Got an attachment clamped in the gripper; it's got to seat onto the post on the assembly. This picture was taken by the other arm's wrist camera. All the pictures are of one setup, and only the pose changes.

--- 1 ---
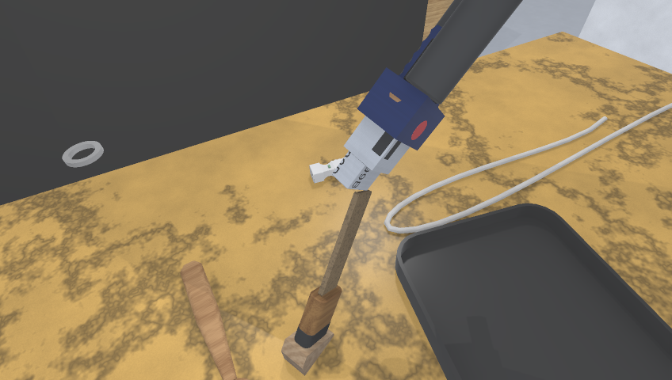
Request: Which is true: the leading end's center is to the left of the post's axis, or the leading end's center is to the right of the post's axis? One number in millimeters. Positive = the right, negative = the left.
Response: -8
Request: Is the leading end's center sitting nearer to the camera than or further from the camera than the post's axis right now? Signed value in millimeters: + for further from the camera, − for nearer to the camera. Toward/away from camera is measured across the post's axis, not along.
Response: -4

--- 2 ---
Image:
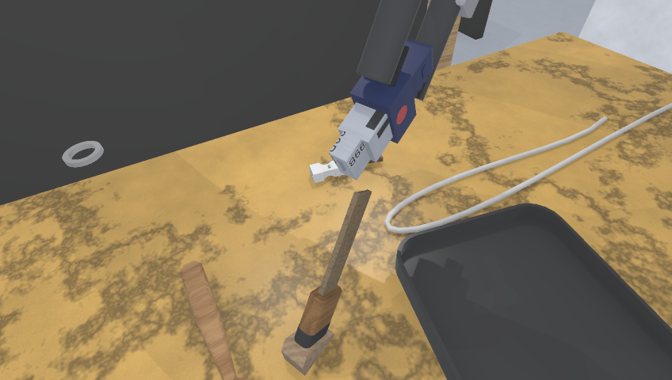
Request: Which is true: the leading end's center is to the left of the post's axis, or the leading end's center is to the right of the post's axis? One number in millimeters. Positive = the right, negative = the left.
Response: -13
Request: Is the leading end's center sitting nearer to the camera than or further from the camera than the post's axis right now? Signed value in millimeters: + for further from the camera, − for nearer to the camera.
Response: 5
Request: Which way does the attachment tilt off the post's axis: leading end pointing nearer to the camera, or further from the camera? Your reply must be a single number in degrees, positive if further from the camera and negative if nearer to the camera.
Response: -27

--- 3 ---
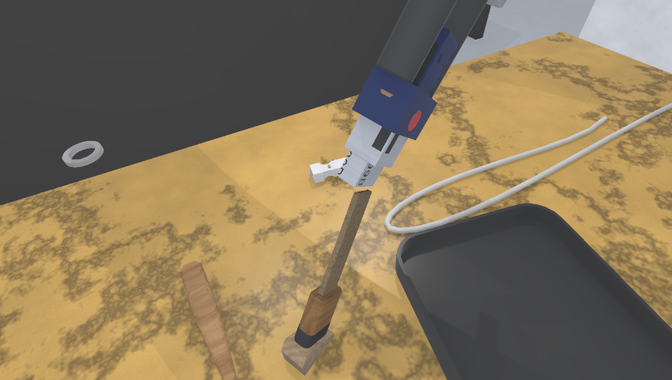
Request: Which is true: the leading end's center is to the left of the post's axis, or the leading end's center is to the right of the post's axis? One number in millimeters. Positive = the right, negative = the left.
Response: -5
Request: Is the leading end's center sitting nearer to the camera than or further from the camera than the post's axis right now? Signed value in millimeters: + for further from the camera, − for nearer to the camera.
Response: 1
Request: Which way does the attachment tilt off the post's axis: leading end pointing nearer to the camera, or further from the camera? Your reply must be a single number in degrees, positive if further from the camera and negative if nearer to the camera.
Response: 0
